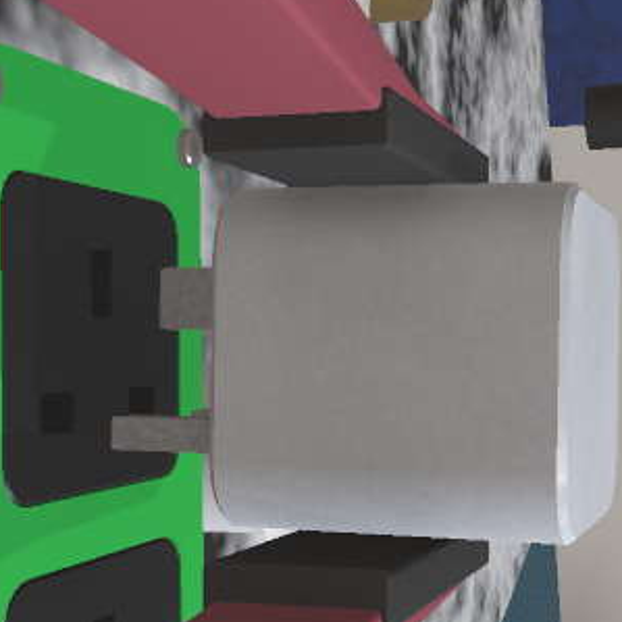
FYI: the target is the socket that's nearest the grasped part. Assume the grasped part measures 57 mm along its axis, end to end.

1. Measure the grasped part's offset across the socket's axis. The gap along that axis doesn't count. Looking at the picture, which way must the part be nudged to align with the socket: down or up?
Up
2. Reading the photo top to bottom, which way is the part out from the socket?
Toward the bottom
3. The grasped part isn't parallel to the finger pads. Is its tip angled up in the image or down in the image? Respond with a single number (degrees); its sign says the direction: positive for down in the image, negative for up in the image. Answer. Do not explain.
-1
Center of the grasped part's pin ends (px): (163, 355)
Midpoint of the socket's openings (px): (101, 338)
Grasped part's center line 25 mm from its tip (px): (342, 358)
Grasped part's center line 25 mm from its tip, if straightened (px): (342, 355)
